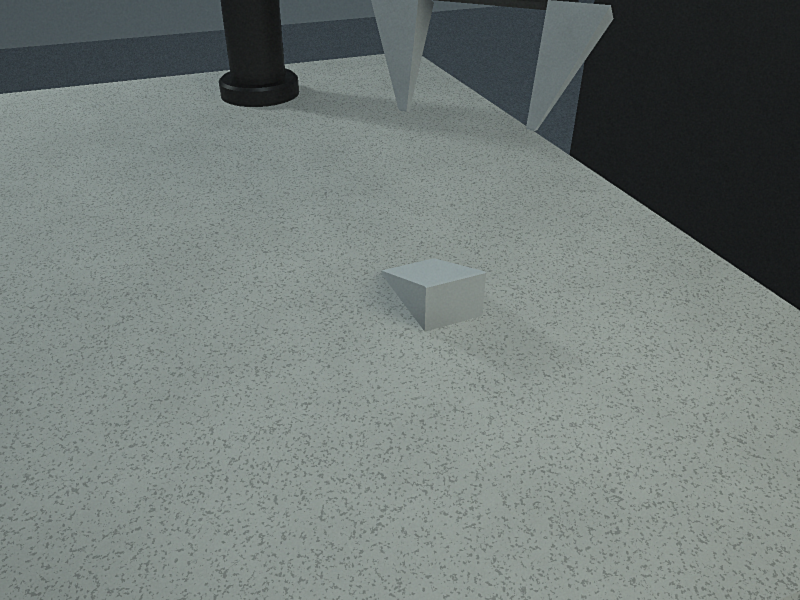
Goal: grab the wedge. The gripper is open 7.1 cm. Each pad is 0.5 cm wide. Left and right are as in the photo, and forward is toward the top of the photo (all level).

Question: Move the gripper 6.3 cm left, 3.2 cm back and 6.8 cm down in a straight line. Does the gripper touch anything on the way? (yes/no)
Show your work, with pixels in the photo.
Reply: Path of the gripper's tip: [465, 120] to [356, 251]
Height above the table: 11.4 cm to 4.6 cm
Nothing is in the way.
Answer: no
